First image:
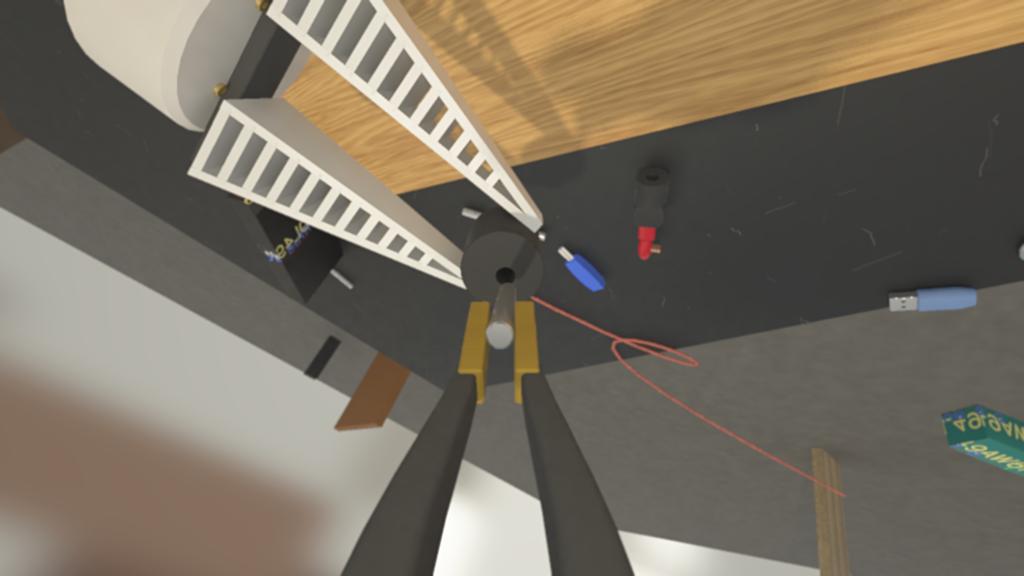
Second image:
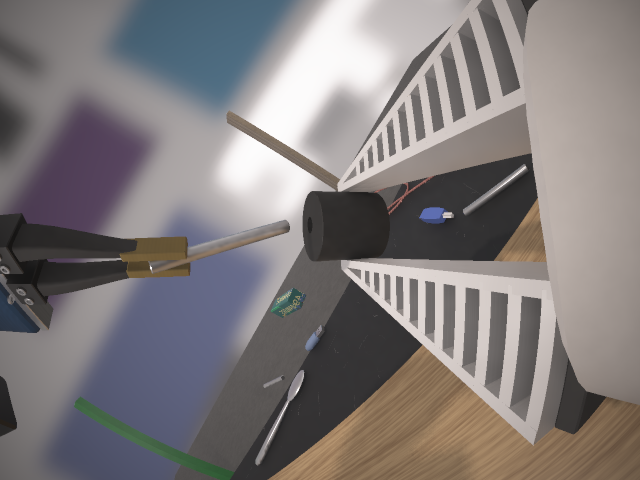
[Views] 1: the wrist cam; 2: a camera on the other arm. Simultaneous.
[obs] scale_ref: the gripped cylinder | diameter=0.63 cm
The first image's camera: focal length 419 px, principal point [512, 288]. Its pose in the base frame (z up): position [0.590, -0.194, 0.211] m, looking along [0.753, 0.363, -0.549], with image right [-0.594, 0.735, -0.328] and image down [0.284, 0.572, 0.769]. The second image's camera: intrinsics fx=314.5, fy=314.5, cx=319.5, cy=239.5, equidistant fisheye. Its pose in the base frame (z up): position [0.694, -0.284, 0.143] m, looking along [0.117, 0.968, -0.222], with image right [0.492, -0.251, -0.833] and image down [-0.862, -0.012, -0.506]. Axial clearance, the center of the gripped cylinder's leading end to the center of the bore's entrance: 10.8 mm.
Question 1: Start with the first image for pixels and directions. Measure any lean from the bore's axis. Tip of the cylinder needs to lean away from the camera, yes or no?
No

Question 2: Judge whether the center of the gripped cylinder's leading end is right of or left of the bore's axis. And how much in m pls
right, 0.0011 m

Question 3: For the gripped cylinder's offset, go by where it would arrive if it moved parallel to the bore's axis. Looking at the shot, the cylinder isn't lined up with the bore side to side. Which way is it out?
Right

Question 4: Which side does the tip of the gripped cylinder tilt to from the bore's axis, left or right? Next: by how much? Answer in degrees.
right, 1.4°
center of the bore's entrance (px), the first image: [505, 276]
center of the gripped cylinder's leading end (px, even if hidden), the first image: [507, 291]
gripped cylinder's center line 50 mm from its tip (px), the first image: [502, 320]
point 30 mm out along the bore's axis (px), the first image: [503, 315]
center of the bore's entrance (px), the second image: [309, 225]
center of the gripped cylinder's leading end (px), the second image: [287, 225]
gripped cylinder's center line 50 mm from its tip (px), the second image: [184, 256]
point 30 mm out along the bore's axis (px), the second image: [246, 226]
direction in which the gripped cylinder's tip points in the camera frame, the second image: [0.82, -0.27, 0.51]
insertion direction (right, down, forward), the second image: [0.95, -0.04, 0.31]
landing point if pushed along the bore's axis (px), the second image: [309, 225]
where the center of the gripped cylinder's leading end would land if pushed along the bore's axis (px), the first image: [508, 278]

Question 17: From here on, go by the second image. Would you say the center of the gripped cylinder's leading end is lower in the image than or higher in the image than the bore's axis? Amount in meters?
lower, 0.0001 m
